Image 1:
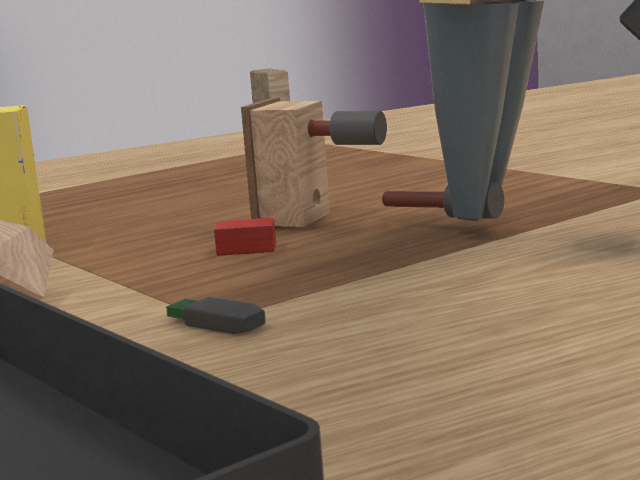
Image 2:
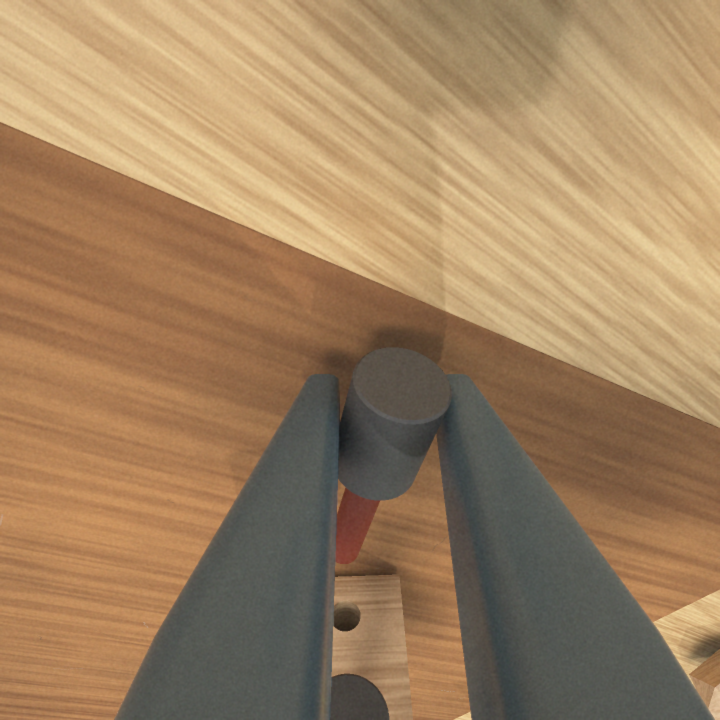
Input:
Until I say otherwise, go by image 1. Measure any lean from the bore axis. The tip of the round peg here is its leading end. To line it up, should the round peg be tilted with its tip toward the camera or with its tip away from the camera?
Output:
Tilt it 11° with its tip toward the camera.
